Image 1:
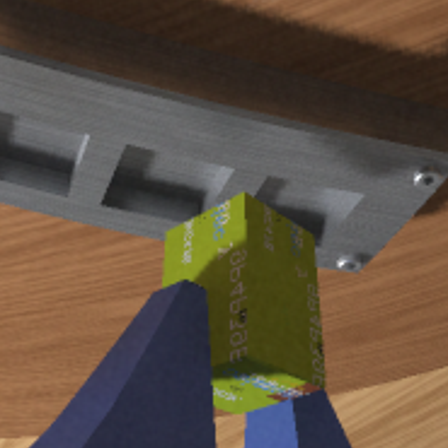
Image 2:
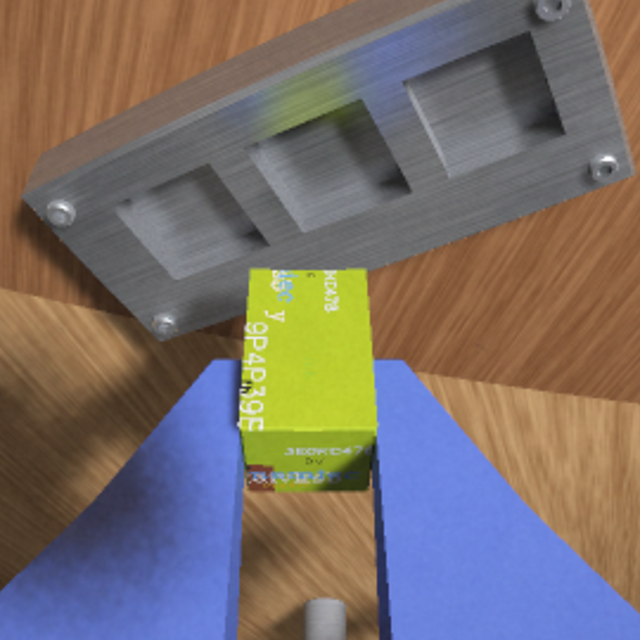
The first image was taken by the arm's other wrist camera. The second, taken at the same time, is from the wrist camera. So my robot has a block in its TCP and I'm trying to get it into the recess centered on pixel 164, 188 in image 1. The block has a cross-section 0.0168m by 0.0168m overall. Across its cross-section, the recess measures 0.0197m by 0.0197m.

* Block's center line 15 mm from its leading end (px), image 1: (240, 313)
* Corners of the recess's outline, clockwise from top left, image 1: (126, 143), (234, 168), (198, 226), (99, 205)
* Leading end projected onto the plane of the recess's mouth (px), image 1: (238, 162)
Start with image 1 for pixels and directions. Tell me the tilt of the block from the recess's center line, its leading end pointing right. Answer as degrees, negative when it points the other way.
1
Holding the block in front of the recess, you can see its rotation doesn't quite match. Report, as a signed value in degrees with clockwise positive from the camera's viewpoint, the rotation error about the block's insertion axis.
+27 degrees
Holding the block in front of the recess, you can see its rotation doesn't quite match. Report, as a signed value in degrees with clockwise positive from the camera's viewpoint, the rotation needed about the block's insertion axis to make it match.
-27 degrees
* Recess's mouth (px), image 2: (330, 170)
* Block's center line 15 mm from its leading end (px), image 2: (308, 385)
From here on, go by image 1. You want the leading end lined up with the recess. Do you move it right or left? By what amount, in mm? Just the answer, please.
13 mm left
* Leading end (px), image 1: (240, 232)
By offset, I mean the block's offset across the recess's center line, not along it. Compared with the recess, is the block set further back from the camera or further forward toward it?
Further forward
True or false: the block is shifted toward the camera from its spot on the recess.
True
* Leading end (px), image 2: (308, 306)
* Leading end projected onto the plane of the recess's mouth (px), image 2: (309, 240)
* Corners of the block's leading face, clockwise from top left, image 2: (250, 267), (365, 267), (359, 341), (256, 341)
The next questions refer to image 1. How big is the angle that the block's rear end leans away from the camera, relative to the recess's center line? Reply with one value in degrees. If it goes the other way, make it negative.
0
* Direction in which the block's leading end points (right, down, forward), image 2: [0.00, -0.65, 0.76]
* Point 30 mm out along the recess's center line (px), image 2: (332, 317)
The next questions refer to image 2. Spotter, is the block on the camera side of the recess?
No
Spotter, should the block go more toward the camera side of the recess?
Yes
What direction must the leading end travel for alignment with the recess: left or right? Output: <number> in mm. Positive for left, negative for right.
-3
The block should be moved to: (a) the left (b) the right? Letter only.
b
